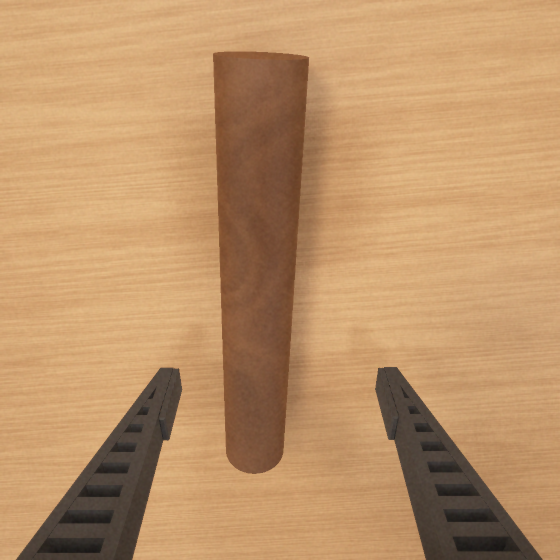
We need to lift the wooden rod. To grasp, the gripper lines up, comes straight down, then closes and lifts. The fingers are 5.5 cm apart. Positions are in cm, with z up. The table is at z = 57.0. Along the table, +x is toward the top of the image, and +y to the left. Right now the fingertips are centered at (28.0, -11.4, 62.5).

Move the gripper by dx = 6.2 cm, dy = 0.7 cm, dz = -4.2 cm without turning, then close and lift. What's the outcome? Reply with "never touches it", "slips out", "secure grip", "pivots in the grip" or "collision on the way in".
secure grip

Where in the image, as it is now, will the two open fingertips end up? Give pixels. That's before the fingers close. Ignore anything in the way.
(160, 118) and (348, 118)

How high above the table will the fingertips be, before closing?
1.3 cm

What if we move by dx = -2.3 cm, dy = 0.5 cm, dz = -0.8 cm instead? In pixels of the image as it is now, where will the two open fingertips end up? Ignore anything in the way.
(178, 414) and (349, 413)

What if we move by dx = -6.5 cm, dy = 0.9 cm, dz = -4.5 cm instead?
(195, 417) and (320, 417)
